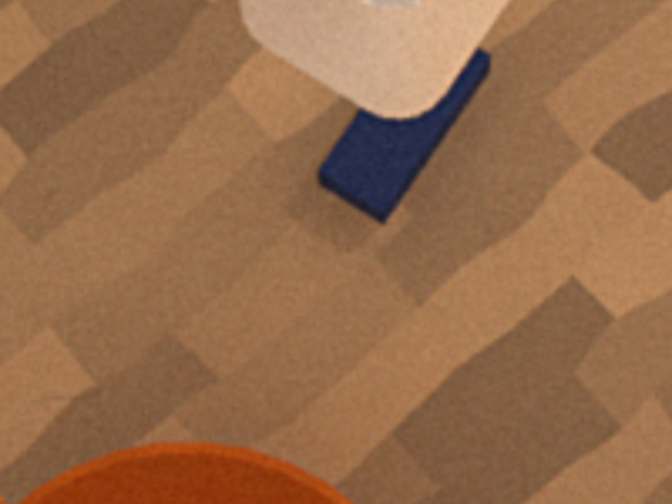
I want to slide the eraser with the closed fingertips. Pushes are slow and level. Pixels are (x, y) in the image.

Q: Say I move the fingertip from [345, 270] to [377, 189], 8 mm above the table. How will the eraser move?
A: It slides along with almost no turn.
